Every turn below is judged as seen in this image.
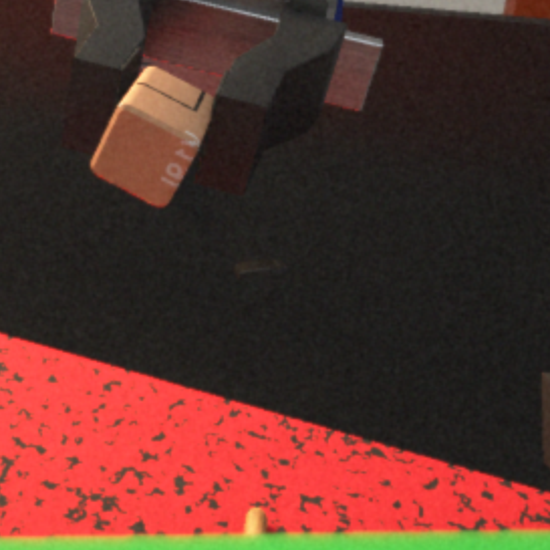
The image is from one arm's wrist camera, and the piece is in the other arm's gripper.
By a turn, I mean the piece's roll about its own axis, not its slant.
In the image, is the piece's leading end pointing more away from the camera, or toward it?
Toward
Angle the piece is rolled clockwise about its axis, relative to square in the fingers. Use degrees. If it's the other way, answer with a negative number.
14
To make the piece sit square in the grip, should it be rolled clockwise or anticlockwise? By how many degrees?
Anticlockwise, 14°
